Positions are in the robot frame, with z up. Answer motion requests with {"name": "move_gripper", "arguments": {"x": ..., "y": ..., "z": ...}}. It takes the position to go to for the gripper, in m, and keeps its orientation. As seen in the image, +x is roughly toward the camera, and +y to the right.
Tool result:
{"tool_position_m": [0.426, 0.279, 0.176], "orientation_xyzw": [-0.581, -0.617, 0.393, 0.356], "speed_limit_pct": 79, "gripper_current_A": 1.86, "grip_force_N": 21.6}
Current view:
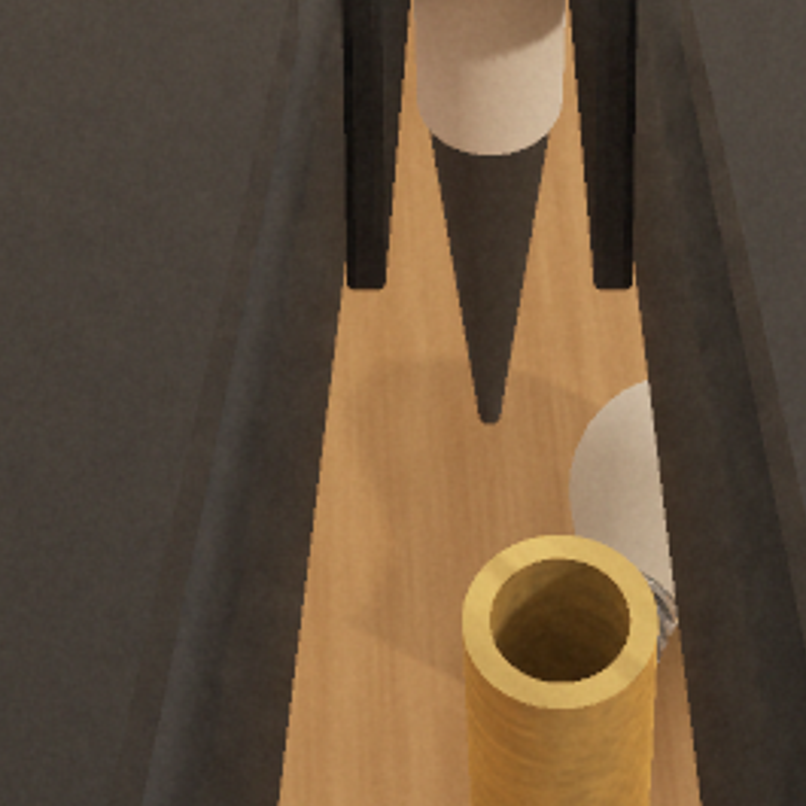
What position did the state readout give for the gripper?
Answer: [0.426, 0.279, 0.176]

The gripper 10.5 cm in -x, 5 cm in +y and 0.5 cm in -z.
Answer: {"name": "move_gripper", "arguments": {"x": 0.321, "y": 0.329, "z": 0.171}}

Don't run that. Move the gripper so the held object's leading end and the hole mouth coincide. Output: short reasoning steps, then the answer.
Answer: Now at [0.426, 0.279, 0.176]
Move by [0.008, 0.005, -0.012]
x: 0.426 + 0.008 = 0.434
y: 0.279 + 0.005 = 0.284
z: 0.176 - 0.012 = 0.164
So: {"name": "move_gripper", "arguments": {"x": 0.434, "y": 0.284, "z": 0.164}}

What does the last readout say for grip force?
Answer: 21.6 N
